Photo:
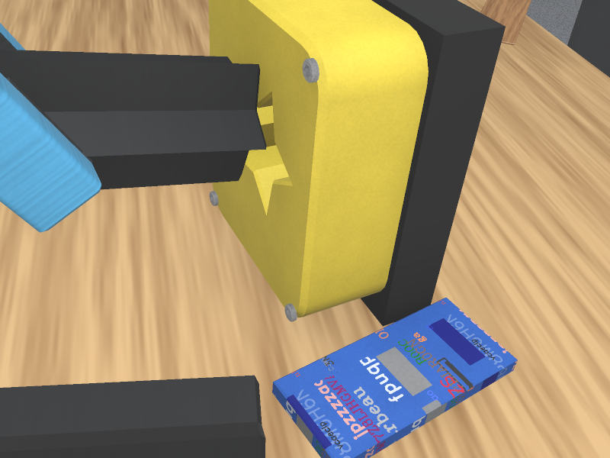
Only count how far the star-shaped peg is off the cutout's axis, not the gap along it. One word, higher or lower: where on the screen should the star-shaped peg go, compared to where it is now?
lower

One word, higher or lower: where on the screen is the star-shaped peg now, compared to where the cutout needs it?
higher

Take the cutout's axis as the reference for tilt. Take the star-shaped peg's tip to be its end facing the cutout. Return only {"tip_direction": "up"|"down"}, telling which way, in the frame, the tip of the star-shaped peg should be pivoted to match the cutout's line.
{"tip_direction": "up"}

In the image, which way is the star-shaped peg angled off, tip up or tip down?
Tip down

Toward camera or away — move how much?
1.3 mm away from the camera.

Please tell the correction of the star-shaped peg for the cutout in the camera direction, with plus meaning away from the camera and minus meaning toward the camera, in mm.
+1.3 mm

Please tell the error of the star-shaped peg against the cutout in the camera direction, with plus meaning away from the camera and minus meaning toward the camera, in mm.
-1.3 mm

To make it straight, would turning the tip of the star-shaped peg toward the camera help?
Yes

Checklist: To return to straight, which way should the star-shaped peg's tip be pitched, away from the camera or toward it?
The tip should be pitched 2° toward the camera.

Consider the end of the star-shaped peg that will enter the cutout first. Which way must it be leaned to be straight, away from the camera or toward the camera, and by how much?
Toward the camera, 2°
